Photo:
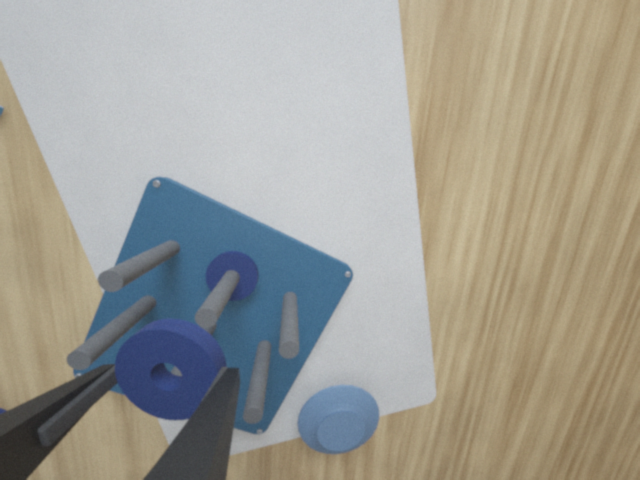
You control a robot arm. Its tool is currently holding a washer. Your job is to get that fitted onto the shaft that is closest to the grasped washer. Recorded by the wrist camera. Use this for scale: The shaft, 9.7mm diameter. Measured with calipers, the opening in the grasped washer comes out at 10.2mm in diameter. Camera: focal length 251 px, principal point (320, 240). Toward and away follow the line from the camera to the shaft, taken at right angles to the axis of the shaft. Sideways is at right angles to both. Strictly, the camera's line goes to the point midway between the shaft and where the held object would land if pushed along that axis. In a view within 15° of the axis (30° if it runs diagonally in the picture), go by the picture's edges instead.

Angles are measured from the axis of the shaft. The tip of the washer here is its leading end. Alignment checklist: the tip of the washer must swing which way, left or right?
left
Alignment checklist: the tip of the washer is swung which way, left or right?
right
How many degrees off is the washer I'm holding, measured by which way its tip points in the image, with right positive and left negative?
8°
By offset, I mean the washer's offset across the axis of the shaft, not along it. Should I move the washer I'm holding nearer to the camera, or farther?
I should move it farther.
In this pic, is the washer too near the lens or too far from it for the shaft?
Too near
